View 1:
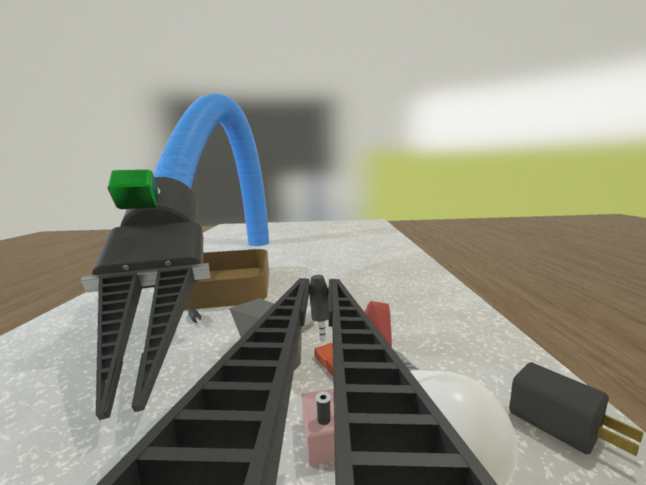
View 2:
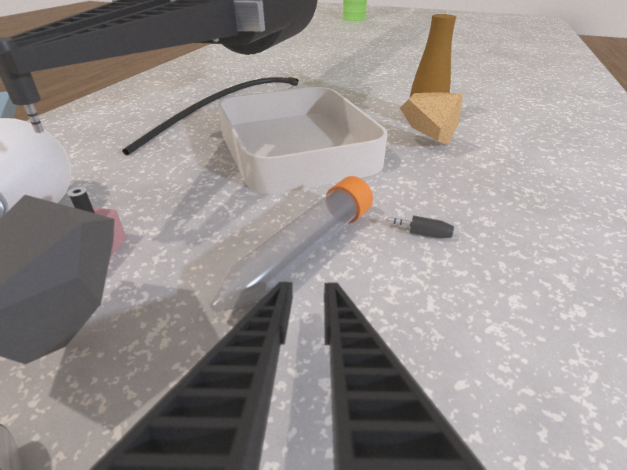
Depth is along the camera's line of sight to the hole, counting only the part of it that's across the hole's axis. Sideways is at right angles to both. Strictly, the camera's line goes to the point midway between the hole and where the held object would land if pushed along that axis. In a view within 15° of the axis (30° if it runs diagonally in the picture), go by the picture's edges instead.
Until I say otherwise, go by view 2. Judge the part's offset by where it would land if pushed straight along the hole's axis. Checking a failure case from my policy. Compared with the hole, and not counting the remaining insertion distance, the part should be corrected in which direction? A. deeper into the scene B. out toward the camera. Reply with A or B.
A
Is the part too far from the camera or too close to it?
Too close to the camera, by 1.8 mm.
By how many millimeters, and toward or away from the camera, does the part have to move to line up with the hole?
1.8 mm away from the camera.
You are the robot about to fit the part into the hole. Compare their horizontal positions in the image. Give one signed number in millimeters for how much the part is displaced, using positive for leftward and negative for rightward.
+4.3 mm
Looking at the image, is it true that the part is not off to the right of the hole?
Yes
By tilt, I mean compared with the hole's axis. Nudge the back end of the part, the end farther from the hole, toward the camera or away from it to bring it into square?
Away from it
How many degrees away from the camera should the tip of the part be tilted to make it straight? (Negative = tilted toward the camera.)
-3.1°
